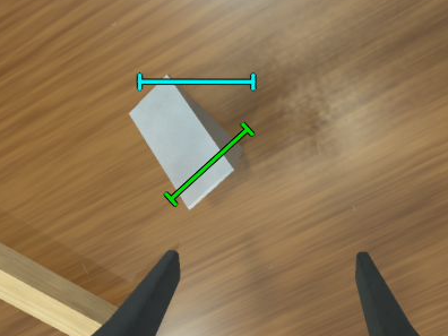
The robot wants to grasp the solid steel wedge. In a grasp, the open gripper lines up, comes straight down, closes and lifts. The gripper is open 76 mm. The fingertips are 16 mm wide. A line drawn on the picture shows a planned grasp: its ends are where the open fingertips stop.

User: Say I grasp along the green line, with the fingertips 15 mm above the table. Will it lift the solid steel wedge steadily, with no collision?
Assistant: Yes.
